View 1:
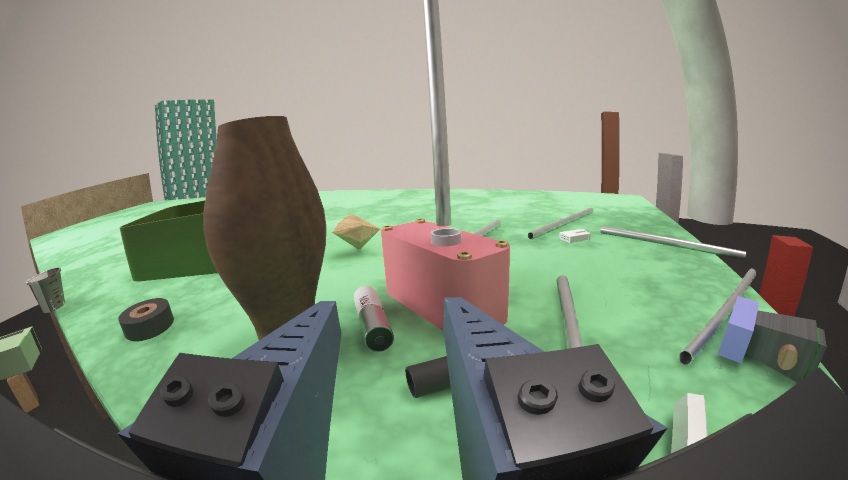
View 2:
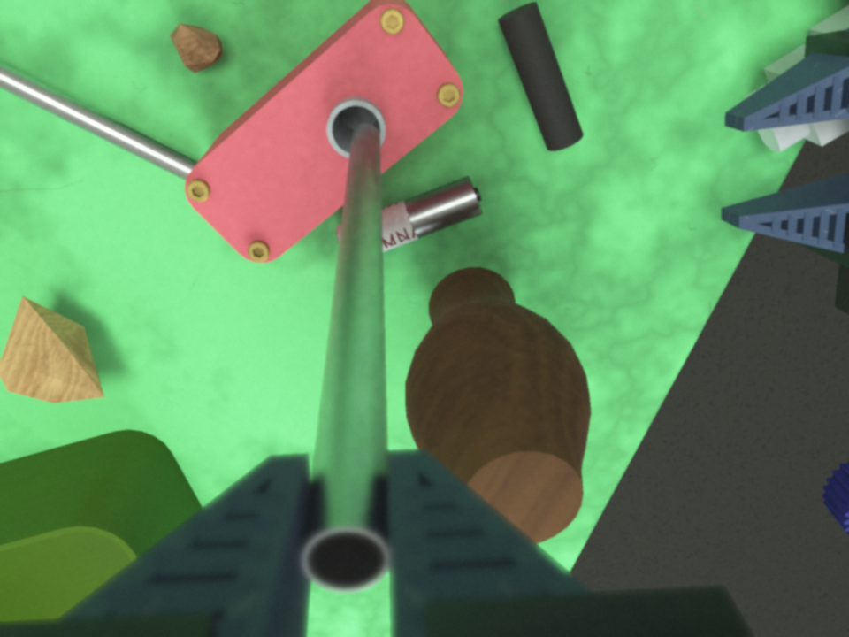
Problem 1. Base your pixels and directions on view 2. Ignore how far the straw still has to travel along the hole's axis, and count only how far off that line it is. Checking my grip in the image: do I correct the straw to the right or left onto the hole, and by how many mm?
Left, 2.7 mm
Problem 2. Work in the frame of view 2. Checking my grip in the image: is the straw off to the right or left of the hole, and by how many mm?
Right, 2.7 mm
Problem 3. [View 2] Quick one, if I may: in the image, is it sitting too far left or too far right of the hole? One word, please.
right
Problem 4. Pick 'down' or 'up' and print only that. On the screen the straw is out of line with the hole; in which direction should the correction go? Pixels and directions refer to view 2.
up
